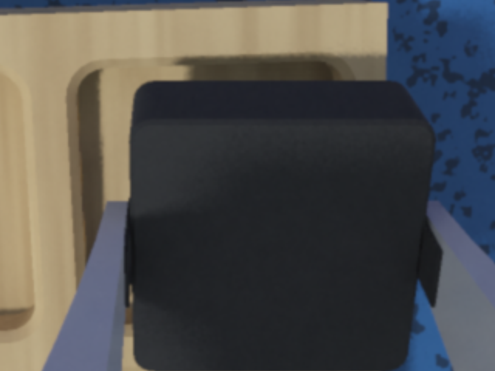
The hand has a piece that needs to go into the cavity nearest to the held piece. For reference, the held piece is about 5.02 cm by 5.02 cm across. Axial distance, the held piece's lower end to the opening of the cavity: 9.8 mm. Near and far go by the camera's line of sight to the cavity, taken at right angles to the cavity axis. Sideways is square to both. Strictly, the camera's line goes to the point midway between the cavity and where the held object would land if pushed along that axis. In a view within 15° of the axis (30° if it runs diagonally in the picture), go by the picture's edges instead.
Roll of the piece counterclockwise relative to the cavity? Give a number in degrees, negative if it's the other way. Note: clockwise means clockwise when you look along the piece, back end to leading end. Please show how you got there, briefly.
Across its leading end, its midline runs from [138, 203] to [392, 203]
Matched to the cavity, that would run from [138, 205] to [393, 200]
So it's rolled about 1° clockwise
Answer: -1
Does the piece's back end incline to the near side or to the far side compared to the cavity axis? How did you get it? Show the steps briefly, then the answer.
If it were straight, the piece would be seen about 17° from end-on
It's seen about 27° from end-on
Its back end leans 27 - 17 = 10° to the far side, so its leading end points to the near side
Answer: Far side
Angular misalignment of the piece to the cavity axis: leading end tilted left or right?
Right
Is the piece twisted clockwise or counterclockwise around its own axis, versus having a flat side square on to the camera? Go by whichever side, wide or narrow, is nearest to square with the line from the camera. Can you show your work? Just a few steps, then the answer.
Across its leading end, its midline runs from [138, 203] to [392, 203]
Square to the camera, that would run from [142, 227] to [392, 177]
So it's rolled about 13° clockwise
Answer: Clockwise
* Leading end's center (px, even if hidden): [265, 203]
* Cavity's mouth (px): [214, 198]
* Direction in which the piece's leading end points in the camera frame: [0.00, -0.42, 0.91]
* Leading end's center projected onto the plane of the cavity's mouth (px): [257, 191]
